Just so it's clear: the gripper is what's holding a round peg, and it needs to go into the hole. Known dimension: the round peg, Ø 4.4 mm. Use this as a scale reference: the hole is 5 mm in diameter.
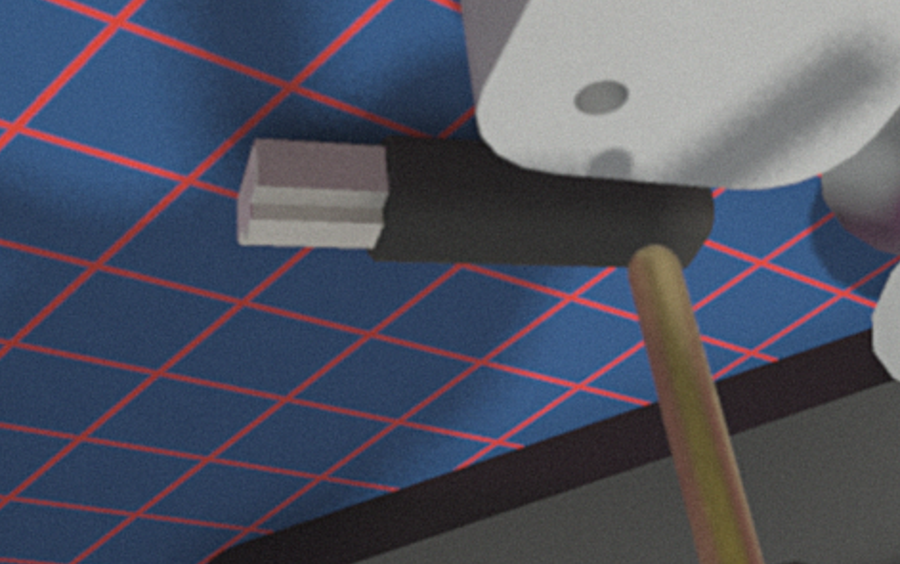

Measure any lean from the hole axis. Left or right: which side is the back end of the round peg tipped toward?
Right
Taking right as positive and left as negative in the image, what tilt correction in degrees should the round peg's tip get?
2°
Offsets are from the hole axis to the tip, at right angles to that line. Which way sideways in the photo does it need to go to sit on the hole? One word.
left
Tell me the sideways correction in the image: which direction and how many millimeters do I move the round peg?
Left, 1 mm
